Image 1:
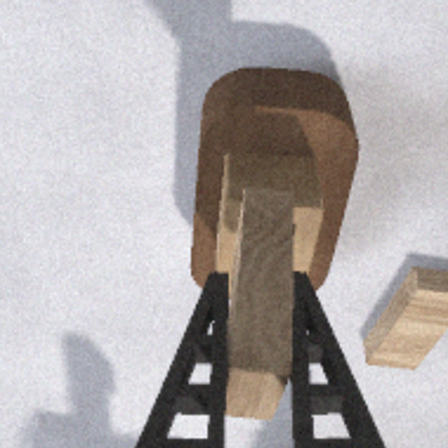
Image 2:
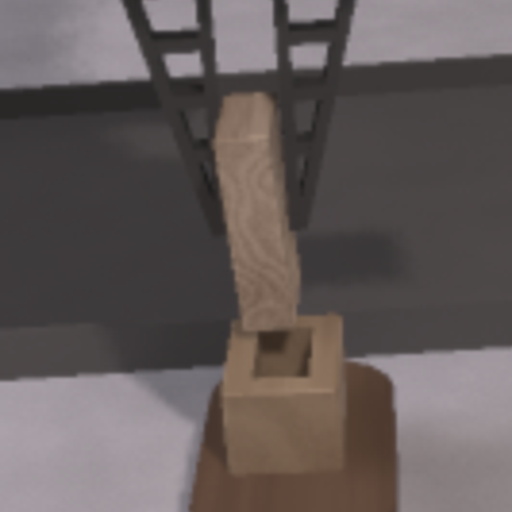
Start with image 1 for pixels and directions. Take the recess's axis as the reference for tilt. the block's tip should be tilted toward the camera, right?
no
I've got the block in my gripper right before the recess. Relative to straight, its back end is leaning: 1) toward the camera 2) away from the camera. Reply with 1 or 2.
2
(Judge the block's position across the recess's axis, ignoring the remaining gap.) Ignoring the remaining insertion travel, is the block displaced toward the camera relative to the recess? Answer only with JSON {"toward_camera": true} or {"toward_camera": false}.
{"toward_camera": true}
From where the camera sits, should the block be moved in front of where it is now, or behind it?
behind
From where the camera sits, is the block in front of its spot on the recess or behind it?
in front
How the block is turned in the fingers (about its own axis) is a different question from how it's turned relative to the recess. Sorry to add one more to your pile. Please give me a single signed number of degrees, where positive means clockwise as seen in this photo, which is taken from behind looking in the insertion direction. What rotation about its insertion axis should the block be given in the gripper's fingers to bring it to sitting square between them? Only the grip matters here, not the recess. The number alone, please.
-6
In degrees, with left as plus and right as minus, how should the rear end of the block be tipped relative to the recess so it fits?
-3°
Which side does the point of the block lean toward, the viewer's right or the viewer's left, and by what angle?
The viewer's right, 3°
